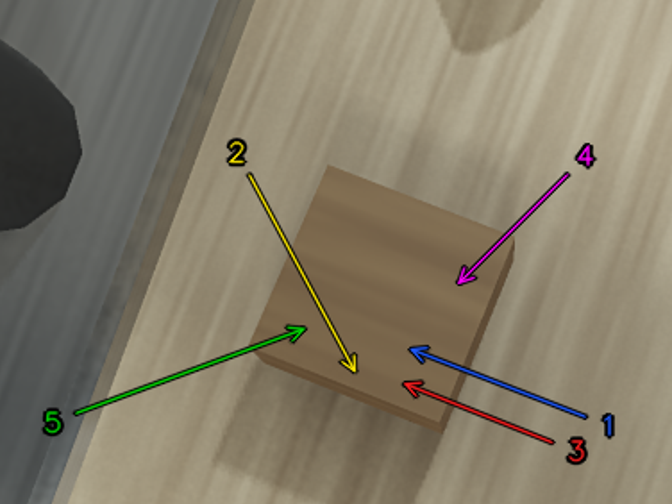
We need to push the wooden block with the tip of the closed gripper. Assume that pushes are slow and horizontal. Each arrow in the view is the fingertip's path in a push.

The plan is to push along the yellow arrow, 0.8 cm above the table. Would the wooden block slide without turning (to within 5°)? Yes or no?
No
